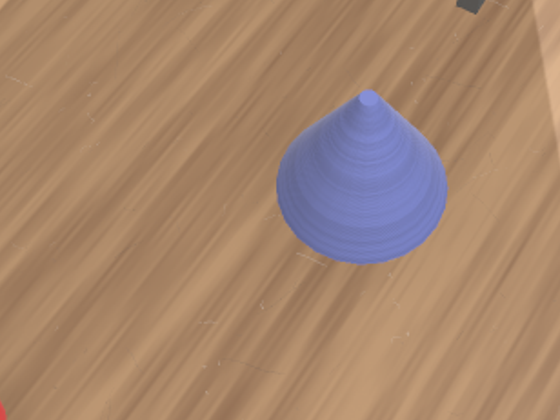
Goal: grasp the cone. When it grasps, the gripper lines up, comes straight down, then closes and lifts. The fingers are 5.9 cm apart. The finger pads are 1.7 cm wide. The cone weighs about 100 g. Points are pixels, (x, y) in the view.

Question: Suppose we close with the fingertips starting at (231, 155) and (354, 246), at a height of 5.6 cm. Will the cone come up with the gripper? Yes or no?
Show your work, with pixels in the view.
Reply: Way in: clear.
Between the pads: nothing. They close 2.6 cm to the side of it.
Answer: No
